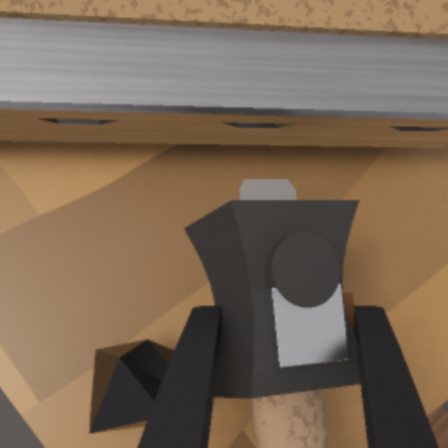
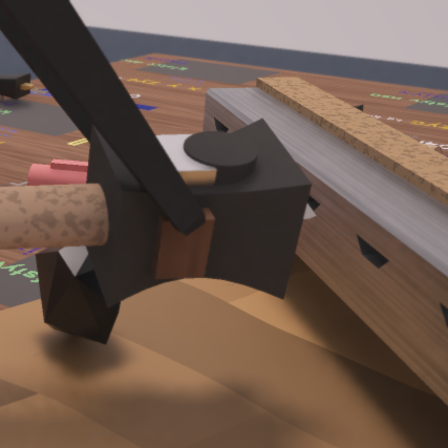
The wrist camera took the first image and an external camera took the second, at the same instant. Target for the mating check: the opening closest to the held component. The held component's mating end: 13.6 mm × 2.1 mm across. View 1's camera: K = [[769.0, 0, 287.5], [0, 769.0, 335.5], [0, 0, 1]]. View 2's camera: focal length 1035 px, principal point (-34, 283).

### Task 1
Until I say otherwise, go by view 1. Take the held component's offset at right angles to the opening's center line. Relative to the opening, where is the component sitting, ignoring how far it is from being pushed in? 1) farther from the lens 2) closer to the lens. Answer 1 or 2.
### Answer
2

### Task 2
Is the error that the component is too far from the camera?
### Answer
No

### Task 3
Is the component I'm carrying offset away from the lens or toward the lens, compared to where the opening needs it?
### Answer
It's offset toward the lens.

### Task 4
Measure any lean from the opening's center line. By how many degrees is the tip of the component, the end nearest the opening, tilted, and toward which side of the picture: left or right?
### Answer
3.2° to the left

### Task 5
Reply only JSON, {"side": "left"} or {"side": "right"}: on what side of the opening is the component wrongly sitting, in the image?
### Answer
{"side": "right"}

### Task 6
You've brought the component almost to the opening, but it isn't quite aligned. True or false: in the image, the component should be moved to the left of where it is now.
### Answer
True

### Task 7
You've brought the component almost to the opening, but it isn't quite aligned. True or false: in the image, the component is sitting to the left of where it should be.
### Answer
False
